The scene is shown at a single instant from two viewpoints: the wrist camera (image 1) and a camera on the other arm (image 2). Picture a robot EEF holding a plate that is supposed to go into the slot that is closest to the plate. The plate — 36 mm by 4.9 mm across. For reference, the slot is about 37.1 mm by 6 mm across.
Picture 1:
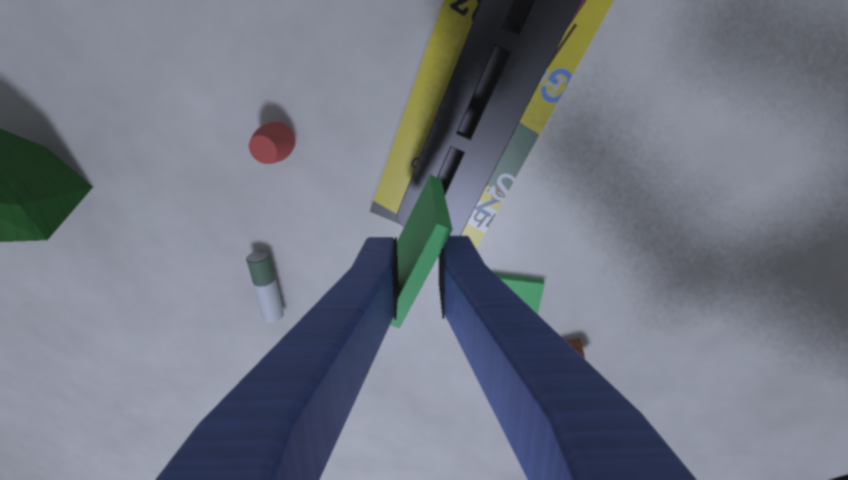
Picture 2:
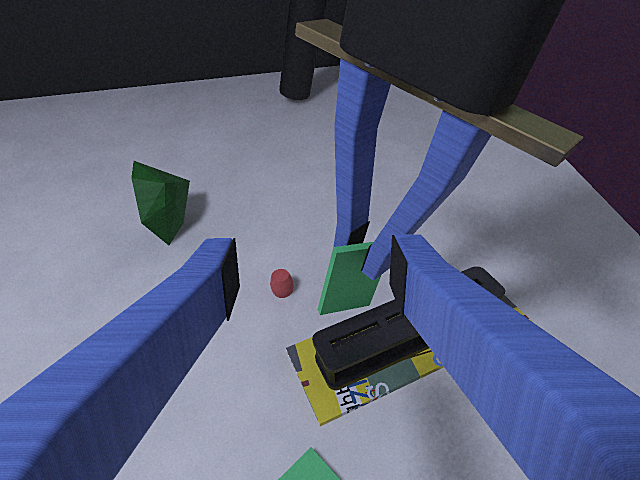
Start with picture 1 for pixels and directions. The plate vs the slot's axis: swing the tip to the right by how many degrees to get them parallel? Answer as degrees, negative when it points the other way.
+7
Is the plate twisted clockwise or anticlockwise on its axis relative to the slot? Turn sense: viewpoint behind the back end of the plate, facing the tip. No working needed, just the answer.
Clockwise
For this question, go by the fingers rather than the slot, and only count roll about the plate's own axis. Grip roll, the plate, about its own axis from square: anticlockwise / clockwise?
Clockwise
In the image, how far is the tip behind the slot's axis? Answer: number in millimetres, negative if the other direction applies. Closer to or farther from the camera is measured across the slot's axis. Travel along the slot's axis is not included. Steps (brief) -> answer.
Picture 1: tip at (416, 214), slot at (441, 185)
Picture 2: tip at (343, 307), slot at (355, 333)
Let g be the gap along the axis, d the offset away from picture 1's camera, and s the offset to the right in picture 1
s ≈ -6.3 mm
In picture 1 it looks 14.8 mm out along the axis: 0.42 g + 0.91 d + 0.03 s = 14.8
In picture 2 it looks 17.2 mm out along the axis: 0.58 g - 0.41 d - 0.71 s = 17.2
Solving: g = 25.3 mm, d = 4.8 mm
So: +4.8
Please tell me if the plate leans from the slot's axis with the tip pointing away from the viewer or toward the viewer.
Away
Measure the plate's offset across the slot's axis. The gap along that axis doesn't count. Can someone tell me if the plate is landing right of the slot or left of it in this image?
It's landing left of it.
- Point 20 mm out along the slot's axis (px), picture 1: (435, 204)
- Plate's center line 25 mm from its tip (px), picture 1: (416, 237)
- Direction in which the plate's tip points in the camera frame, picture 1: [-0.02, -0.38, 0.92]
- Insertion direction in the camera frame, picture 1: [0.16, -0.51, 0.84]
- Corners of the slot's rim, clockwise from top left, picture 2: (329, 340), (376, 320), (381, 327), (333, 347)
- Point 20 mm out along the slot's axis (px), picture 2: (355, 316)
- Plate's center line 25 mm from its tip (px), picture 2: (351, 283)
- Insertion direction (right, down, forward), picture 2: [0.08, 0.74, 0.67]
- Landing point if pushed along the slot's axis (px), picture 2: (345, 330)
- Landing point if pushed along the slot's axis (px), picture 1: (425, 189)
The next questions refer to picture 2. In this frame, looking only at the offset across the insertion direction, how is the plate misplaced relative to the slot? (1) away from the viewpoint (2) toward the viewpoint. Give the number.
1
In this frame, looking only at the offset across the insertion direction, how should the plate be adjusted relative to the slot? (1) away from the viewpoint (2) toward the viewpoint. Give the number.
2
